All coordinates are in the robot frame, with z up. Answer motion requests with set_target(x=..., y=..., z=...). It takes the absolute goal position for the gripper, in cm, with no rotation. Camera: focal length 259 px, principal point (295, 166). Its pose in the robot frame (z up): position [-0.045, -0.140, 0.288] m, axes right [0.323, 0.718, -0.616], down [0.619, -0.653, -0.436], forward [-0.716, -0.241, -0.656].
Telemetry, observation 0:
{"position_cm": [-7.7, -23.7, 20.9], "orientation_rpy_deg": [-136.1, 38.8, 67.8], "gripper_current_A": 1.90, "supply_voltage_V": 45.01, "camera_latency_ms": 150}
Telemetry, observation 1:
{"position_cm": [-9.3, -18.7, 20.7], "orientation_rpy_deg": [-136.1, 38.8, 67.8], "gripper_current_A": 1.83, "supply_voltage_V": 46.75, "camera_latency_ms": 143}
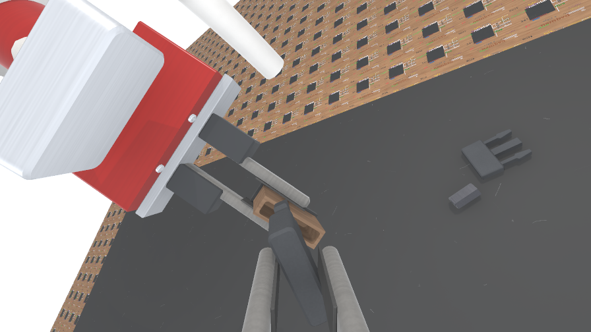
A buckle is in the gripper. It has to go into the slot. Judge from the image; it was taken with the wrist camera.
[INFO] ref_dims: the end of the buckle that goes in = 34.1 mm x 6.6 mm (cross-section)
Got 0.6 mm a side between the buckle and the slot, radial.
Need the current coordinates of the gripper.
[-9.3, -18.7, 20.7]

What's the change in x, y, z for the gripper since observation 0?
[-1.6, 5.0, -0.2]

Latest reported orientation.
[-136.1, 38.8, 67.8]

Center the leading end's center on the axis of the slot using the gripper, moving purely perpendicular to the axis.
set_target(x=-9.3, y=-18.7, z=20.7)

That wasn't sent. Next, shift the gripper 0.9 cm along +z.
set_target(x=-9.3, y=-18.7, z=21.6)
